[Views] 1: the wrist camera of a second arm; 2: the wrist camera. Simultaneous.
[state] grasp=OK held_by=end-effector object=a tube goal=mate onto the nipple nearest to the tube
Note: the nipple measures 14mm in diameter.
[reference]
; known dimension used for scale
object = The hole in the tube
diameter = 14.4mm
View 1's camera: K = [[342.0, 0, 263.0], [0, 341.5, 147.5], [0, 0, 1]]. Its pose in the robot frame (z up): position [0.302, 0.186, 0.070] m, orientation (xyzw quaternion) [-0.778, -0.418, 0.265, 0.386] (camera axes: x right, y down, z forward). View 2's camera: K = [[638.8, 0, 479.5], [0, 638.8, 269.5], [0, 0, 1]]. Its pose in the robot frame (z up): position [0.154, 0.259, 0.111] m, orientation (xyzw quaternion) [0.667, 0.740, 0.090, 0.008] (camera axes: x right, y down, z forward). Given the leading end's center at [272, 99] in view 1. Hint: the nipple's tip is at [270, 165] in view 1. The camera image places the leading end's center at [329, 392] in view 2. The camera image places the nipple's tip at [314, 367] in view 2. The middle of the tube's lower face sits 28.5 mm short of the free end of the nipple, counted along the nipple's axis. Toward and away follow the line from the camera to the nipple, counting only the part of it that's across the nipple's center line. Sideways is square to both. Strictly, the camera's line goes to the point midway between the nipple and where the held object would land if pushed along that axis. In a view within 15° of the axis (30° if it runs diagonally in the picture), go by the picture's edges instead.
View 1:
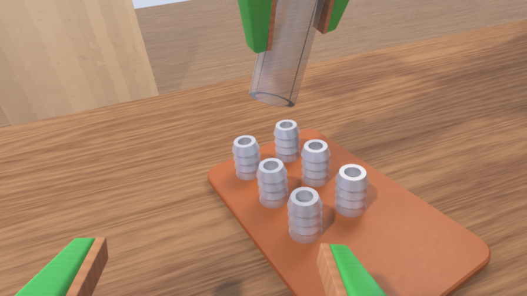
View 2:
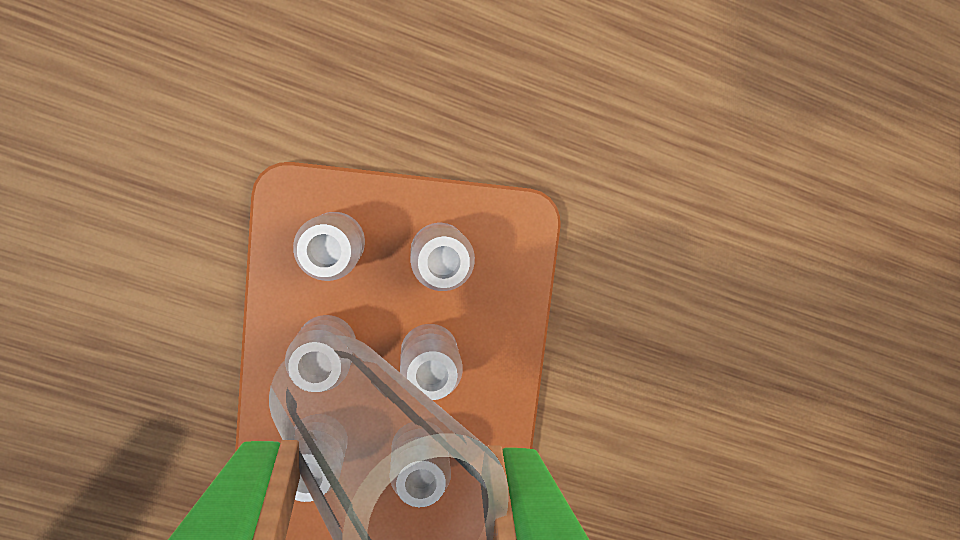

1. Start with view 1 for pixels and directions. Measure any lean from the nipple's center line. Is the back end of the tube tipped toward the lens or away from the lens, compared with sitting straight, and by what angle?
Away from the lens, 11°
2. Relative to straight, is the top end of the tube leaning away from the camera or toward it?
It leans 11 degrees away from the camera.
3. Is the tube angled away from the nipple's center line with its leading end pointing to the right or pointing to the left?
left
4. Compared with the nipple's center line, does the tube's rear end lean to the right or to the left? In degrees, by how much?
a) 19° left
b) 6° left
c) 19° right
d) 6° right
c
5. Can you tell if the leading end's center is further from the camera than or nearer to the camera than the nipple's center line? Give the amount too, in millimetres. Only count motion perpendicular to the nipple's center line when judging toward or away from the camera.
further, 7.3 mm
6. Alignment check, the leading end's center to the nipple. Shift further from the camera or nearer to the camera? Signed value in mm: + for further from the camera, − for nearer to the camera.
-7.3
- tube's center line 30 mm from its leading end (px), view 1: [290, 24]
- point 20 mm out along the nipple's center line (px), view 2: [298, 400]
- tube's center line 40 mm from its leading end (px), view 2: [422, 509]
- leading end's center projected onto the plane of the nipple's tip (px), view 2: [346, 347]
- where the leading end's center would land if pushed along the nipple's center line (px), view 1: [276, 155]
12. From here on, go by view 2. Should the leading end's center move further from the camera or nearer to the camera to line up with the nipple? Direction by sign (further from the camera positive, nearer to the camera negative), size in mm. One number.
+6.5
